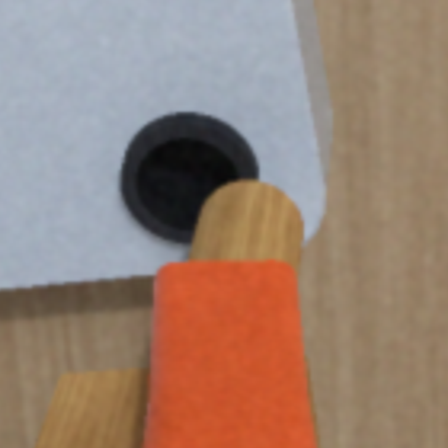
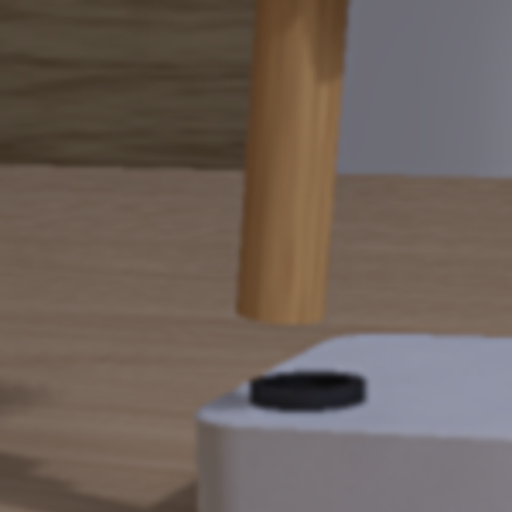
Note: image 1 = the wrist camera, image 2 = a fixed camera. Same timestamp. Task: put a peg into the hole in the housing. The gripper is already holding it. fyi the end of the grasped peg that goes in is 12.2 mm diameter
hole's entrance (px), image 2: [307, 381]
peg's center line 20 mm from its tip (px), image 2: [290, 166]
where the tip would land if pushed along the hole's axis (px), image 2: [282, 392]
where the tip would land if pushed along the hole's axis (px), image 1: [258, 182]
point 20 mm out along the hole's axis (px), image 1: [167, 274]
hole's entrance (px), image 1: [188, 185]
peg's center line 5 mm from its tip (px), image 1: [247, 248]
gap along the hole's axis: 10.8 mm
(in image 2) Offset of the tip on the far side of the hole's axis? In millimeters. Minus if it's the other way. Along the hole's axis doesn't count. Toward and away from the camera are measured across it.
-7.7
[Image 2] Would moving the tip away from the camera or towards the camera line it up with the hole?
away
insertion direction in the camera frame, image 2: [0.03, 0.95, 0.31]
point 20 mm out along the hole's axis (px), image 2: [304, 238]
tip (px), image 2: [280, 314]
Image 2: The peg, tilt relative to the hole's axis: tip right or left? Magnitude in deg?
6 degrees left
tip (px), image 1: [251, 229]
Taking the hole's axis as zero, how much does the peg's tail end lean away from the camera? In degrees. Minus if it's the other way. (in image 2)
-3
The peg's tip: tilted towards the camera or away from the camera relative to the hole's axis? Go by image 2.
away
